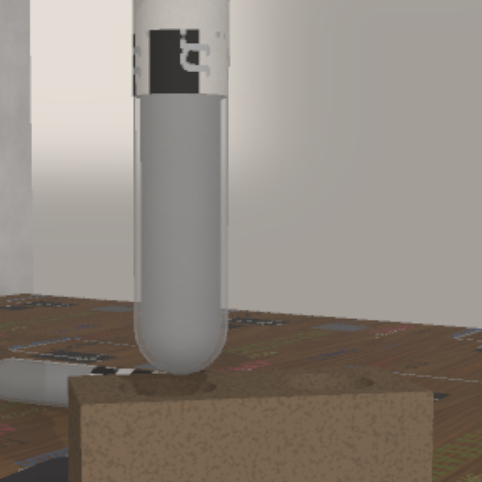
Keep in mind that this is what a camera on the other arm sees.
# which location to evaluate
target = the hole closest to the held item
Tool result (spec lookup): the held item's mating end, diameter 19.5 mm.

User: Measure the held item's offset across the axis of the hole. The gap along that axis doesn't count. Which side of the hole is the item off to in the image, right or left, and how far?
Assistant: Right, 2.8 mm
